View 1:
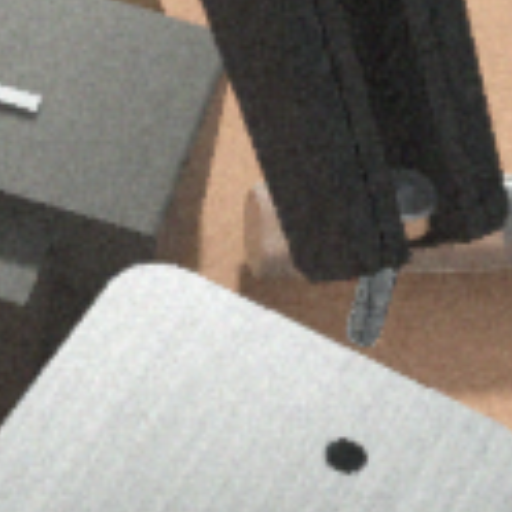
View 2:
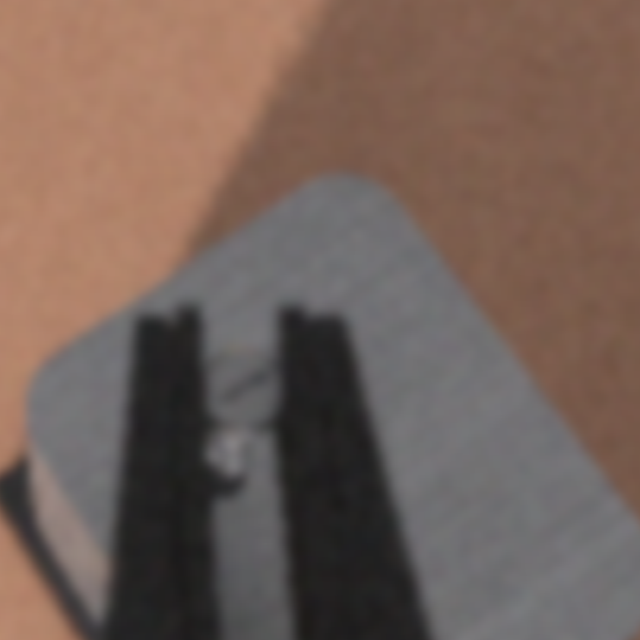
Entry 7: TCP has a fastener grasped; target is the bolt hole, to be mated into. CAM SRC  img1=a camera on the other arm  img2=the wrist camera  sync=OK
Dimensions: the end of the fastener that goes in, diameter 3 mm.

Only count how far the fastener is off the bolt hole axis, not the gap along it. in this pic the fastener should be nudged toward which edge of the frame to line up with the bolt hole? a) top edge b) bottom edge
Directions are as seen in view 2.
a

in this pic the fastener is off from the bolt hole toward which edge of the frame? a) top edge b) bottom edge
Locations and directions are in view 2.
b
